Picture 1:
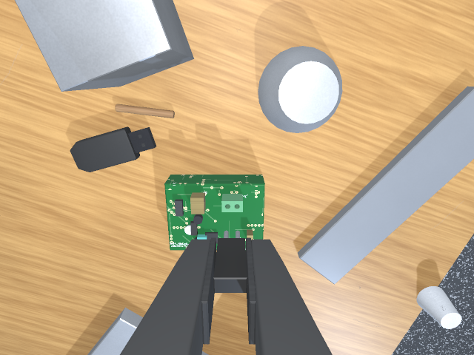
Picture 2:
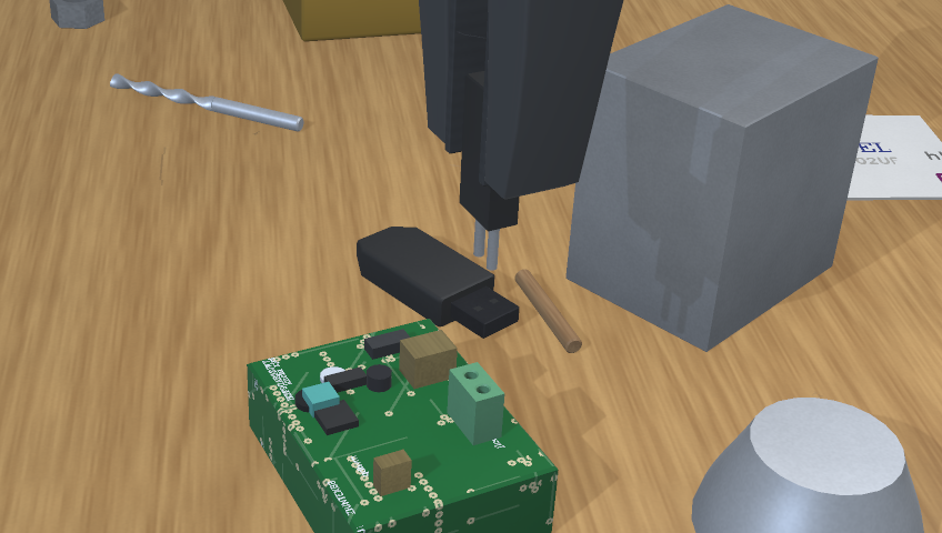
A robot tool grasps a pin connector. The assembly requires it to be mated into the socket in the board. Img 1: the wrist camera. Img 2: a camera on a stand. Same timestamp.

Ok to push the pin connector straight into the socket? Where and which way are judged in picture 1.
Yes. It's lined up and straight, so guide it straight in.
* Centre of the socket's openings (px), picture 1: (232, 206)
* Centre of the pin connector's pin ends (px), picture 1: (232, 232)
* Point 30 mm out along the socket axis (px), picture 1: (231, 234)
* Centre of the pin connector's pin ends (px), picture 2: (485, 260)
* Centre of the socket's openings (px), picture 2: (476, 381)
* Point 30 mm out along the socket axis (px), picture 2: (485, 251)
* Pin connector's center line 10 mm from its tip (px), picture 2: (488, 214)
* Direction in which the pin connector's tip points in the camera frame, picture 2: [-0.05, 0.85, 0.53]
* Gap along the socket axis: 28 mm
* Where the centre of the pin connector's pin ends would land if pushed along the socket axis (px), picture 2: (477, 382)
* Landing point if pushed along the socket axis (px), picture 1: (232, 206)
